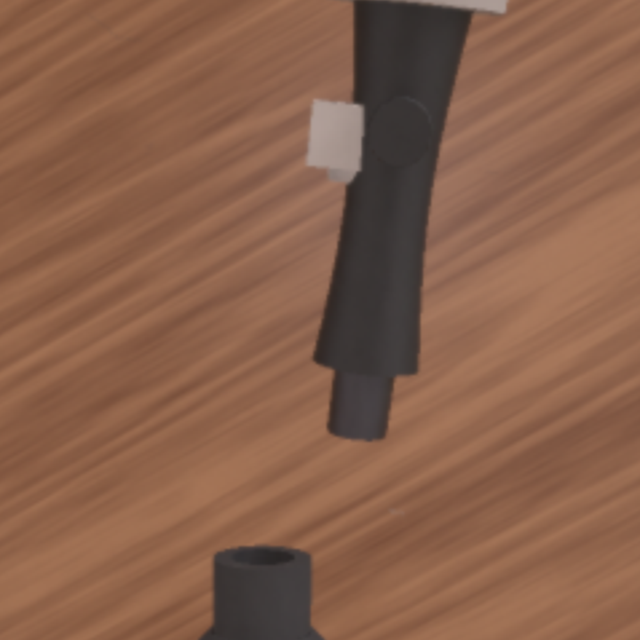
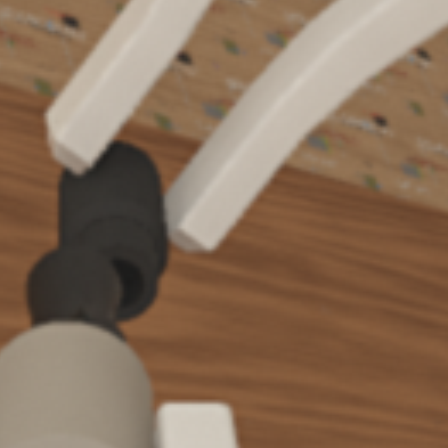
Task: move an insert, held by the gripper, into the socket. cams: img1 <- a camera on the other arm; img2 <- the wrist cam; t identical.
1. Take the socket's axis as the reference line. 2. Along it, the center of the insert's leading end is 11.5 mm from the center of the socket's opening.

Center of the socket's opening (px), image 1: (262, 557)
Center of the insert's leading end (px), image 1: (356, 433)
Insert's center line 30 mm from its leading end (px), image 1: (409, 40)
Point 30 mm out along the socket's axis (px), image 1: (265, 201)
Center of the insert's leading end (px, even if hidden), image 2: (74, 271)
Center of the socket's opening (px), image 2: (116, 284)
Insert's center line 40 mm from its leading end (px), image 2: (65, 441)
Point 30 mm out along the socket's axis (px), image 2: (125, 432)
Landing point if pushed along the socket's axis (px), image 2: (73, 222)
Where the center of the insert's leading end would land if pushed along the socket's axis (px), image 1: (351, 565)
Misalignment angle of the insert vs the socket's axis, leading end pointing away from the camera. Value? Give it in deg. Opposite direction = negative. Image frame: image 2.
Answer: +7.0
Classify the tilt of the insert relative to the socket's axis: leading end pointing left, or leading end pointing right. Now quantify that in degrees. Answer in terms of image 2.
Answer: Right, 1.1°
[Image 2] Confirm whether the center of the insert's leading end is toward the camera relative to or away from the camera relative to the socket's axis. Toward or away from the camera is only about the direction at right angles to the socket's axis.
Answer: Toward
